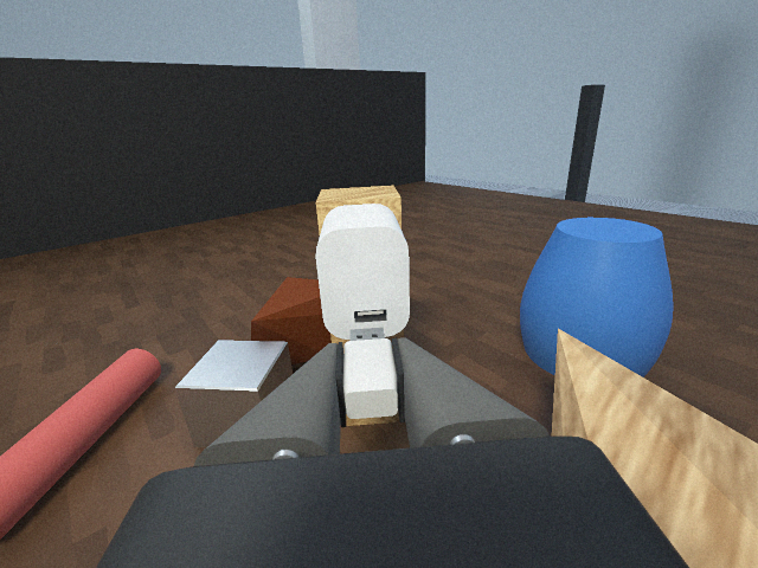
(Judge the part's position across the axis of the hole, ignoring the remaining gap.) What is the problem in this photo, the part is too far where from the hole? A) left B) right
A
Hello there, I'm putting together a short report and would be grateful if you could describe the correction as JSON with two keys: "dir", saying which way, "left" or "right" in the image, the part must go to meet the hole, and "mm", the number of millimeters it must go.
{"dir": "right", "mm": 1.9}
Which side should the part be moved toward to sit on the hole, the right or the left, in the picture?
right
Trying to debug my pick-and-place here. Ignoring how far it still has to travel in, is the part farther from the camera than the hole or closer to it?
Farther
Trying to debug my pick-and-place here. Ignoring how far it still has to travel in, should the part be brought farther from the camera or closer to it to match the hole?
Closer
